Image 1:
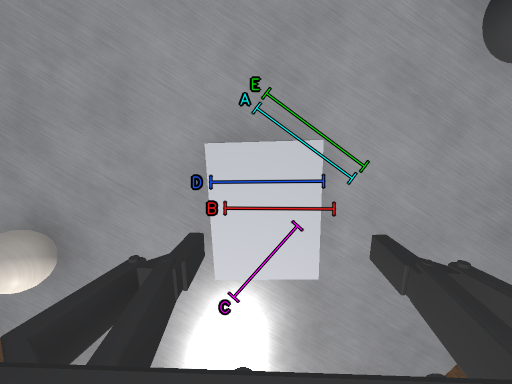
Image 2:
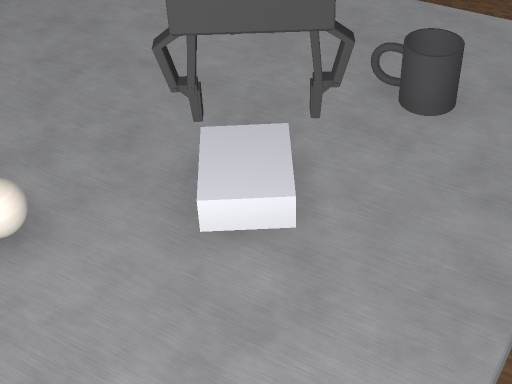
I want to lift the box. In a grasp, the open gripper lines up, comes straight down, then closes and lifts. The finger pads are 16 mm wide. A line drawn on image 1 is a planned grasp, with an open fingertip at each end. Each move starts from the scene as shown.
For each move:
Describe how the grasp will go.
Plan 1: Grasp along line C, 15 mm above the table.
A finger hits the box on the way in.
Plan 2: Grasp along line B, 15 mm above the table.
A finger hits the box on the way in.
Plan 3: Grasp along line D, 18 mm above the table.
It's held firmly, and lifts cleanly.
